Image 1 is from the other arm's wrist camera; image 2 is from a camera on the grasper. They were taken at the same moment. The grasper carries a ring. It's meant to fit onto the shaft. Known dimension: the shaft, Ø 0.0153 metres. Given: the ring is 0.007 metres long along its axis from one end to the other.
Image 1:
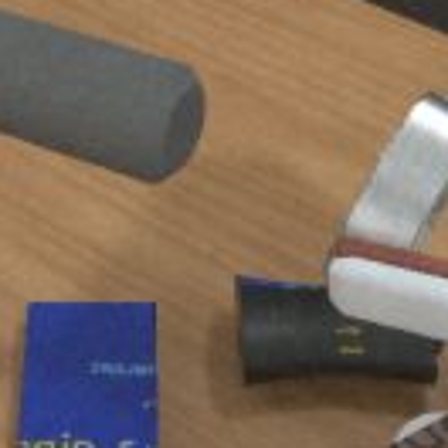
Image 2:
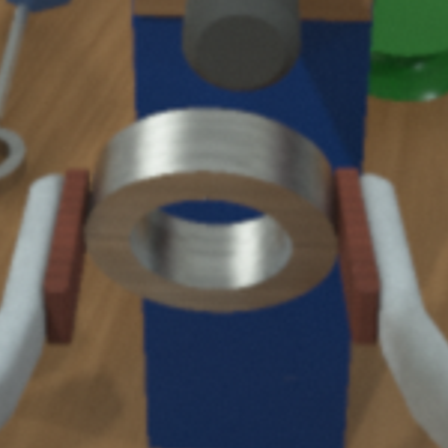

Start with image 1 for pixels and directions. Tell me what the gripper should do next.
Swing the ring's rear end 11.1° toward the top of the picture and 8.7° nearer to the camera, pivoting on its leading end. Shift the ring 3.0 mm further from the camera. Then push it straight on.
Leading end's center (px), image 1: [375, 188]
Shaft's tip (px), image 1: [184, 129]
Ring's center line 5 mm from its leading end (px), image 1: [415, 209]
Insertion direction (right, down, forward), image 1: [-0.85, -0.29, 0.44]
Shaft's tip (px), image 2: [240, 52]
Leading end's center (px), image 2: [213, 182]
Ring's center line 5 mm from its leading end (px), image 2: [211, 226]
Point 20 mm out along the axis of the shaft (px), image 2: [236, 163]
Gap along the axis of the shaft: 25.3 mm
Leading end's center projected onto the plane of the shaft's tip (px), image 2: [223, 37]
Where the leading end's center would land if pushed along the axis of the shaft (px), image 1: [176, 124]
